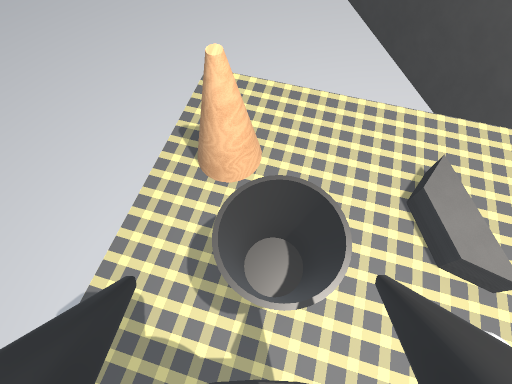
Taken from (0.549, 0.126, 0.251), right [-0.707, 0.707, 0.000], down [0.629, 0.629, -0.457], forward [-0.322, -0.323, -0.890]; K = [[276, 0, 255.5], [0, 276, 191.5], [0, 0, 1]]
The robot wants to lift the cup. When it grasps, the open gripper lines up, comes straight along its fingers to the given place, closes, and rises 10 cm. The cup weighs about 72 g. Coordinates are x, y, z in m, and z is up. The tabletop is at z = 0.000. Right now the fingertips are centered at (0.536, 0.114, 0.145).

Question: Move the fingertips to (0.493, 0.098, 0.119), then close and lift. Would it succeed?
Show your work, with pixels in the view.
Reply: Open fingertips: (207, 206) and (377, 205)
Their height above the table: 0.119 m
Way in: clear.
Between the pads: nothing. They close 0.034 m to the side of it.
Answer: No

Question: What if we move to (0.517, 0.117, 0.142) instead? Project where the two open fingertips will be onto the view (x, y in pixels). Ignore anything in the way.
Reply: (184, 253) and (407, 252)

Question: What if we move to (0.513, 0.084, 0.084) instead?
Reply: (178, 234) and (319, 234)

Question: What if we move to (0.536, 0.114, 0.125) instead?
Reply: (153, 288) and (358, 287)

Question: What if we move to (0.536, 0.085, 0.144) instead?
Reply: (97, 230) and (315, 229)

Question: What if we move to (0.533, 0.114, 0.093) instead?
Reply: (179, 292) and (342, 291)

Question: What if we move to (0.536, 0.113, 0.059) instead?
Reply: (186, 302) and (324, 302)

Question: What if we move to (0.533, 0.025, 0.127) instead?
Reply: (60, 160) and (226, 159)
